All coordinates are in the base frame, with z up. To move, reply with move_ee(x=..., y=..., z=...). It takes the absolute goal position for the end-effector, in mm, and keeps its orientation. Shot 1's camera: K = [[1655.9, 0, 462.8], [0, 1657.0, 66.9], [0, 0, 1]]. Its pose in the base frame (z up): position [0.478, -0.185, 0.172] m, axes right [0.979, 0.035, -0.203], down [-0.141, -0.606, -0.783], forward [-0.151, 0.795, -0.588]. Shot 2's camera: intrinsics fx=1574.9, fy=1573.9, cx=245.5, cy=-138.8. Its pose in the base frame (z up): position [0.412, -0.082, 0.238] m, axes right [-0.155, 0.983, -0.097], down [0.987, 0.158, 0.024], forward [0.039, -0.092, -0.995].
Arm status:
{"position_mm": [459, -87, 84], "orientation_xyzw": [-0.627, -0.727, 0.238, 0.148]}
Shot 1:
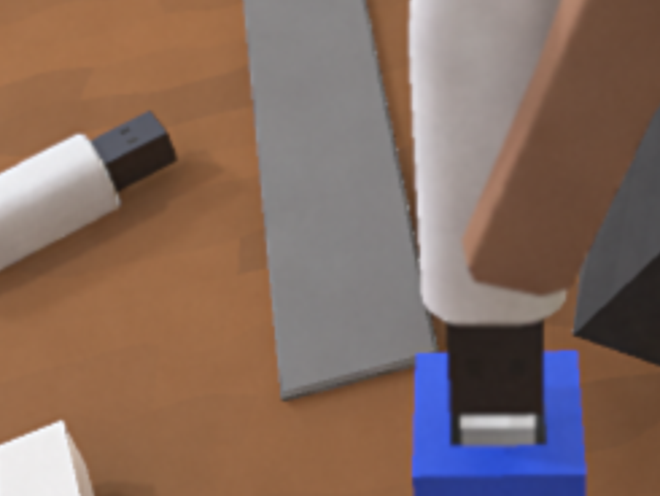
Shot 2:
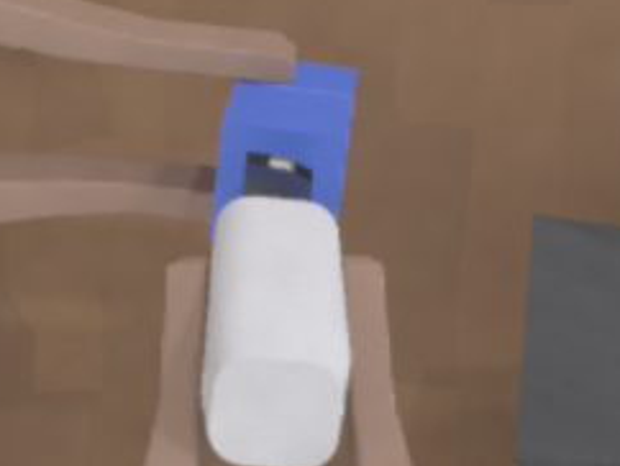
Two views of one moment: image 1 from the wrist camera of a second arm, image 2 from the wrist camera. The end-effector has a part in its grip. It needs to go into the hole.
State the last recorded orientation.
[-0.627, -0.727, 0.238, 0.148]
